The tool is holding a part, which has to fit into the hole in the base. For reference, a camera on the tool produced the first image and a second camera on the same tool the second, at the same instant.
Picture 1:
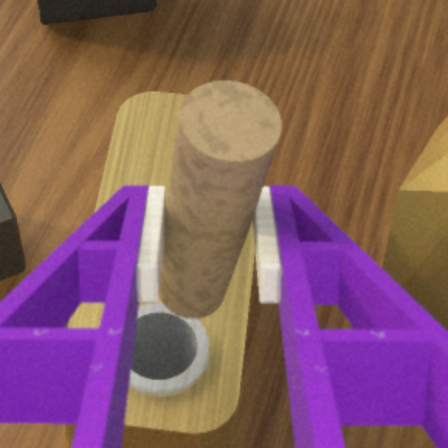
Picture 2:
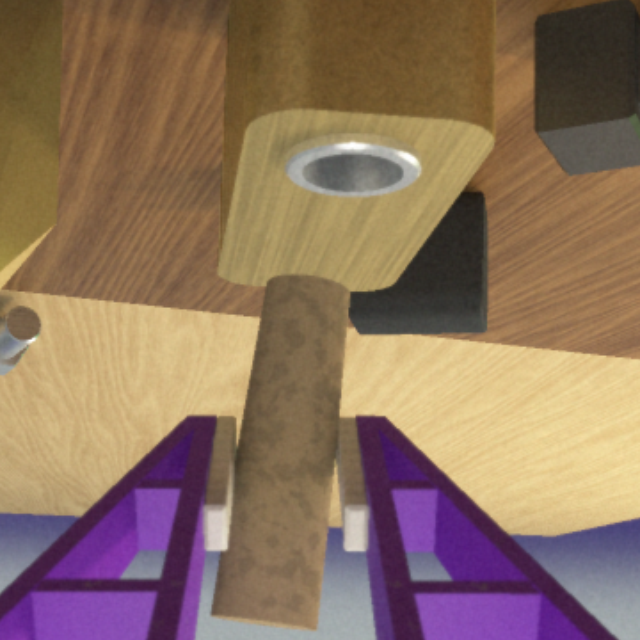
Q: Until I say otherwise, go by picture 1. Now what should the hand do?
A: Tilt the part's tail end 6 degrees to the left and 2 degrees further from the camera, pivoting on its tip. Shift the part 0.52 cm to the left and 0.19 cm nearer to the camera. Then guide it straight in.
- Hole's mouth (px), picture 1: (159, 345)
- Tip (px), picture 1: (191, 289)
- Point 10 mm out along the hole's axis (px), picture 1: (158, 314)
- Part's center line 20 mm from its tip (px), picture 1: (207, 219)
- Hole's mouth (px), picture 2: (352, 173)
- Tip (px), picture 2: (308, 288)
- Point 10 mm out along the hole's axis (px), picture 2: (350, 249)
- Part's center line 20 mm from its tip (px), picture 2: (287, 441)
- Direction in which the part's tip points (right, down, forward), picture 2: [0.13, -0.97, 0.19]
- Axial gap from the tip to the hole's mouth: 1.47 cm
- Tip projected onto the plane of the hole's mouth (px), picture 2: (311, 178)
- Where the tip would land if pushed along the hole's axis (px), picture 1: (190, 335)

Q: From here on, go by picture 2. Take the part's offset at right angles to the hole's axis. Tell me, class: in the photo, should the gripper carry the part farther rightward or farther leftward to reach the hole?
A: It should carry it farther rightward.
